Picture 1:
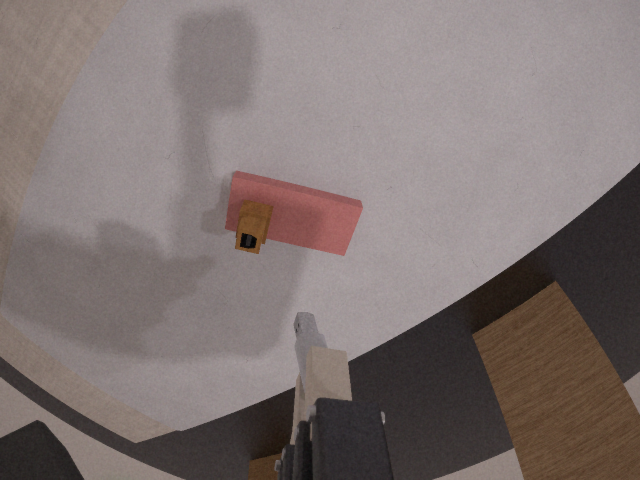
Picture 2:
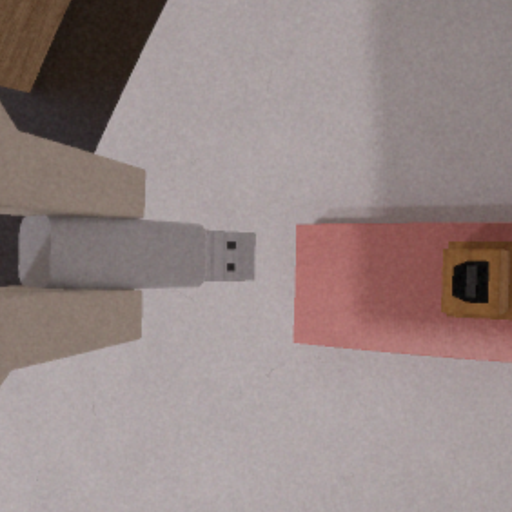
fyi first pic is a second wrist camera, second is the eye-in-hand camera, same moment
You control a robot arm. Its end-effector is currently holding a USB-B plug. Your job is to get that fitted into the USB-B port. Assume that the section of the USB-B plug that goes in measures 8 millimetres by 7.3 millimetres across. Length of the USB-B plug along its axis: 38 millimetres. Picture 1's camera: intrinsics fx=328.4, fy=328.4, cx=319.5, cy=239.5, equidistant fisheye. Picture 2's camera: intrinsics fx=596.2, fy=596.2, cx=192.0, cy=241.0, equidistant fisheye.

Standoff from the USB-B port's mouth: 39.8 mm
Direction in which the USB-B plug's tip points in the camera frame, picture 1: [-0.22, -0.59, 0.78]

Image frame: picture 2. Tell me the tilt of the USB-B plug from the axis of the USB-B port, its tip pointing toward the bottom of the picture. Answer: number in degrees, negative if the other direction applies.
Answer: 1
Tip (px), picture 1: [303, 317]
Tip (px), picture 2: [241, 256]
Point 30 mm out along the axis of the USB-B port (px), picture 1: [236, 280]
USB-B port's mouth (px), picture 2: [470, 281]
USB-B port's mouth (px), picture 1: [248, 241]
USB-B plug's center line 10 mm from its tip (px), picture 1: [308, 336]

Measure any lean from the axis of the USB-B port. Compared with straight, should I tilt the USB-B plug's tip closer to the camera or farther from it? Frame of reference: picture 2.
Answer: Farther from the camera.

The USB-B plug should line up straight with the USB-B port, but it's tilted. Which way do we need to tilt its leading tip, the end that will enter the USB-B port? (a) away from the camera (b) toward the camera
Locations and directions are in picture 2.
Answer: a
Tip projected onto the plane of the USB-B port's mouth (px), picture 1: [305, 261]
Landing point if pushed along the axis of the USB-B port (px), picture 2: [338, 258]
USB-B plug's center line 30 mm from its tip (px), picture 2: [86, 252]

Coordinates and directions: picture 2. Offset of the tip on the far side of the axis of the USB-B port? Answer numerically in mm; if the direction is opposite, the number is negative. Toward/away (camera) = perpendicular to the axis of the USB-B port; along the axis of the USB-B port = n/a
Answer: 30.6

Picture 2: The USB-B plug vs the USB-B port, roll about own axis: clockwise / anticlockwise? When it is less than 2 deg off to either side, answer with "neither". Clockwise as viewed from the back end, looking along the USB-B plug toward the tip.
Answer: neither
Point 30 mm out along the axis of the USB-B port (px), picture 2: [431, 286]

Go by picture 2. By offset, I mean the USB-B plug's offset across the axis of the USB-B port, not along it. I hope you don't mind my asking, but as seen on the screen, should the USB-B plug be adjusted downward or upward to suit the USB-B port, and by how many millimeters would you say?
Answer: Downward, 5.7 mm

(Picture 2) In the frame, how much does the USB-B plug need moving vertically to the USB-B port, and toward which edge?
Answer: 5.7 mm, toward the bottom edge

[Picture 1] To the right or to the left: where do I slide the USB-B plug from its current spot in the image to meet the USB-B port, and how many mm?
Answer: To the left, 30.5 mm
